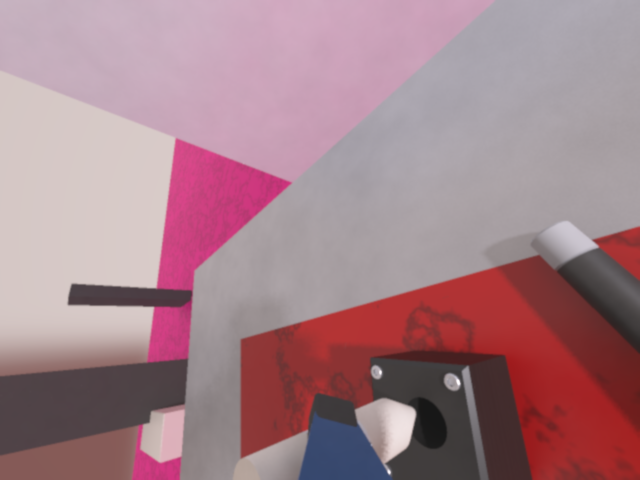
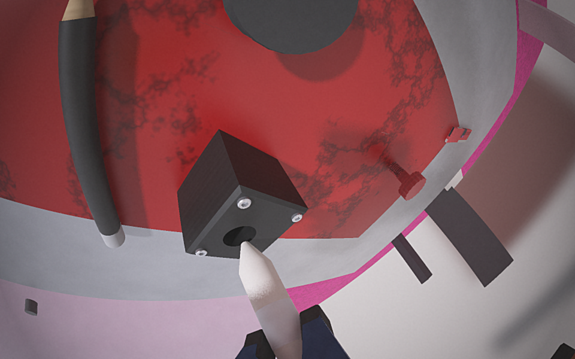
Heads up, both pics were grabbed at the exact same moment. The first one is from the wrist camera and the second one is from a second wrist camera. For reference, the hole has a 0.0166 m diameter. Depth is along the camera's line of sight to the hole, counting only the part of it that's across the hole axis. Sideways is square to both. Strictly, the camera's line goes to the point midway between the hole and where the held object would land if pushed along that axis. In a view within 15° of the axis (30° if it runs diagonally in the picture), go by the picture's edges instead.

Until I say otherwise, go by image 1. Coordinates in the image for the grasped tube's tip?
(410, 412)
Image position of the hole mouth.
(425, 422)
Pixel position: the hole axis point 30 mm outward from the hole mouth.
(375, 446)
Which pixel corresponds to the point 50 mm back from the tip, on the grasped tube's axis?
(313, 466)
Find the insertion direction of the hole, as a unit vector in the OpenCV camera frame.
[0.75, 0.18, 0.63]
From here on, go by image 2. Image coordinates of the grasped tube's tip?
(245, 243)
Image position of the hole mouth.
(239, 236)
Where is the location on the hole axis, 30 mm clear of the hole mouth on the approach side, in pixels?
(262, 294)
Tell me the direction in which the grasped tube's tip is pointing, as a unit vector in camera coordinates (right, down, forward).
[-0.43, -0.62, 0.66]
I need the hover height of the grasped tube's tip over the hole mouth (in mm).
1.6 mm
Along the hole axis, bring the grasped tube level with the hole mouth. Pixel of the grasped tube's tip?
(244, 241)
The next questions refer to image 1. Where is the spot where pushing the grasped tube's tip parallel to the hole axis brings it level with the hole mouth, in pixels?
(413, 411)
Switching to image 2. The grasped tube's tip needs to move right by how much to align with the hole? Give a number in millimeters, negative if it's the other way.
-1.2
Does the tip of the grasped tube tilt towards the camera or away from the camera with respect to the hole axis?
away
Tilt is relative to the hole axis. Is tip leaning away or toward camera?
away
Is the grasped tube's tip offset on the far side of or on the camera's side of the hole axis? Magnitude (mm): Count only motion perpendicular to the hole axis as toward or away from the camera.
far side, 5.2 mm
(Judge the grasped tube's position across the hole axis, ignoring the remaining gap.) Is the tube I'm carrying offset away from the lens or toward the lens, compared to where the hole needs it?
It's offset away from the lens.
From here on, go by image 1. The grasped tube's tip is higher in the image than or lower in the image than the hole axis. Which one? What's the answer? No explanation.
higher
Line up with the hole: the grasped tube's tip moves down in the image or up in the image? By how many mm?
down, 4.6 mm
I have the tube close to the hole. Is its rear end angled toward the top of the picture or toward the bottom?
Bottom
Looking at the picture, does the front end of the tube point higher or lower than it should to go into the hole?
higher
